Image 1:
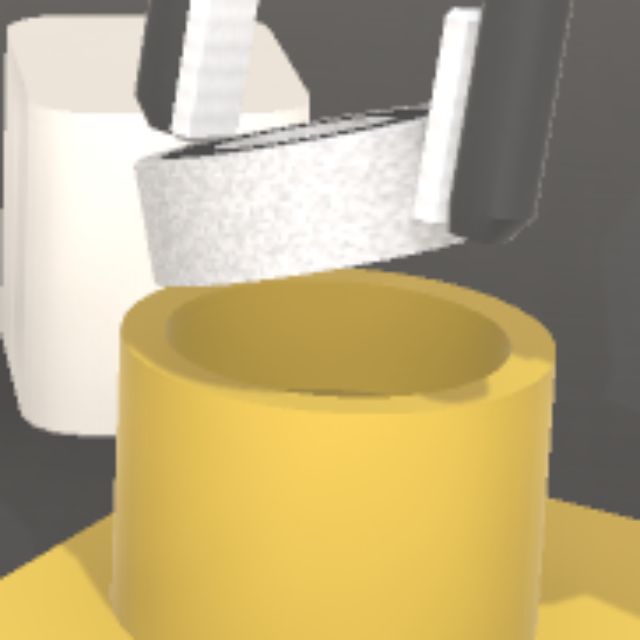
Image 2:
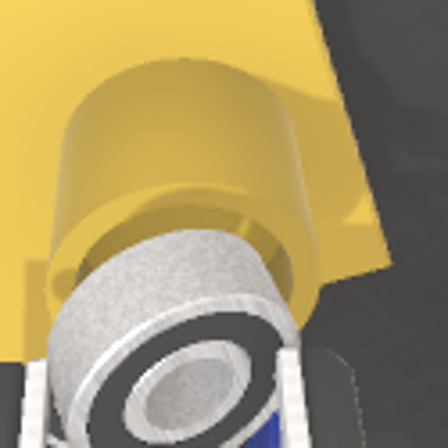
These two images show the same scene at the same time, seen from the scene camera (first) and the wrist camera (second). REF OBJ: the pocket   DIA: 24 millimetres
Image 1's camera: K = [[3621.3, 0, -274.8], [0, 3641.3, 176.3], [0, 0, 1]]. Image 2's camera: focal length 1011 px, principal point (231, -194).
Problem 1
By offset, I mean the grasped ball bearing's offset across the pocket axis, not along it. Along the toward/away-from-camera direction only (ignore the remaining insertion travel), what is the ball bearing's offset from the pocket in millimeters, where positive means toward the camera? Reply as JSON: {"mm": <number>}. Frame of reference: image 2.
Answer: {"mm": 4.3}
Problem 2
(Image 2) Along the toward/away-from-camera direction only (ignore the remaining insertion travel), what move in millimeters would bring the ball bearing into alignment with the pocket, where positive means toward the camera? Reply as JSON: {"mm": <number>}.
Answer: {"mm": -4.3}
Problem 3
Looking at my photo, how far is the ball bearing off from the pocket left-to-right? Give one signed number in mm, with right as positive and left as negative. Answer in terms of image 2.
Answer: -2.5 mm
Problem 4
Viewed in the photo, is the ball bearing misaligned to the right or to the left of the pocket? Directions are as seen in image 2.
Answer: Left
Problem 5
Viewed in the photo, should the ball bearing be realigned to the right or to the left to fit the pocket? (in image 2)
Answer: Right
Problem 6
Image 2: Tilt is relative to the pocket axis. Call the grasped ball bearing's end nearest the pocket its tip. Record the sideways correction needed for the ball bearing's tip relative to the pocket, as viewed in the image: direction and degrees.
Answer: Right, 18°
